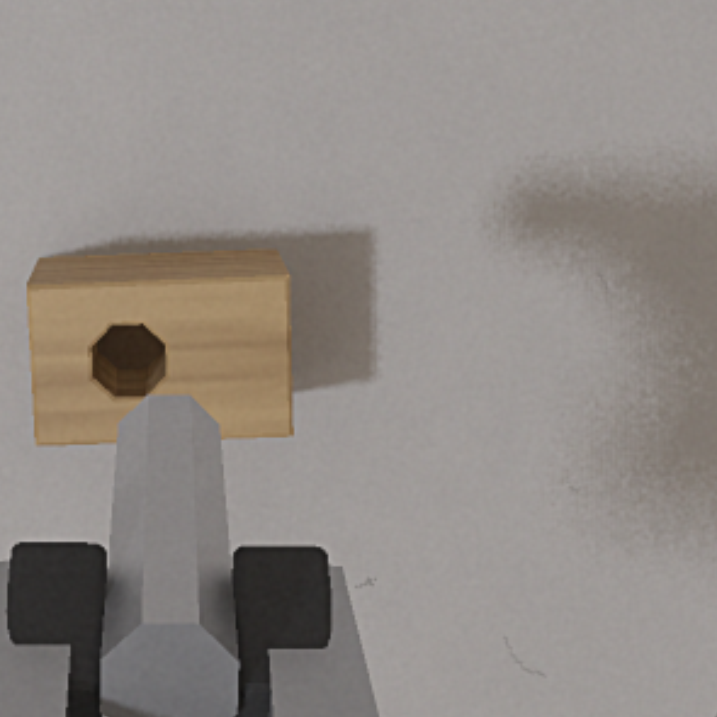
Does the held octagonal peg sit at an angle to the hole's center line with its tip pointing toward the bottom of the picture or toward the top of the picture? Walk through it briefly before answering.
Tip at (168, 443)
50 mm back along its center line: (169, 647)
If it were straight, that would be at (172, 584)
The difference has a component of 63.9 px toward the bottom of the picture
At about 12.63 px/mm, that's 63.9 / 12.63 = 5.1 mm
Its rear end leans asin(5.1 / 50) = 6° that way, so its tip points toward the top of the picture
Answer: up
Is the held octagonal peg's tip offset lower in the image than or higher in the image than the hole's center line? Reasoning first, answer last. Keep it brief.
Tip at (168, 443), hole at (129, 361)
Gap along the axis ≈ 81.2 mm
Pushed straight in, it lands at (165, 318)
Its miss has a component of 43.1 px toward the top of the picture
Scale that way ≈ 7.14 px/mm
Offset = 43.1 / 7.14 = 6.0 mm
Answer: higher
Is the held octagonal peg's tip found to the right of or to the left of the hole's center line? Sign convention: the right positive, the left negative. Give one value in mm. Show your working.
Tip at (168, 443), hole at (129, 361)
Gap along the axis ≈ 81.2 mm
Pushed straight in, it lands at (165, 318)
Its miss has a component of 36.3 px to the right
Scale that way ≈ 7.22 px/mm
Offset = 36.3 / 7.22 = 5.0 mm
Answer: 5.0
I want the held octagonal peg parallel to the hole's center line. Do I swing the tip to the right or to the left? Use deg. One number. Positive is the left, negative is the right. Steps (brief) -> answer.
Tip at (168, 443)
50 mm back along its center line: (169, 647)
If it were straight, that would be at (172, 584)
The difference has a component of 3.6 px to the left
At about 13.2 px/mm, that's 3.6 / 13.2 = 0.3 mm
Its rear end leans asin(0.3 / 50) = 0° that way
Answer: 0
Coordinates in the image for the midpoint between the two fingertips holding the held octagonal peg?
(168, 590)
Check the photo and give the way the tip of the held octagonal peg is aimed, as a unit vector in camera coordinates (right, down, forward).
[-0.01, -0.34, 0.94]
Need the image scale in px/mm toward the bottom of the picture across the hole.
7.1
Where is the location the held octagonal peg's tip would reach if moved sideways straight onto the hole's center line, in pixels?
(118, 502)
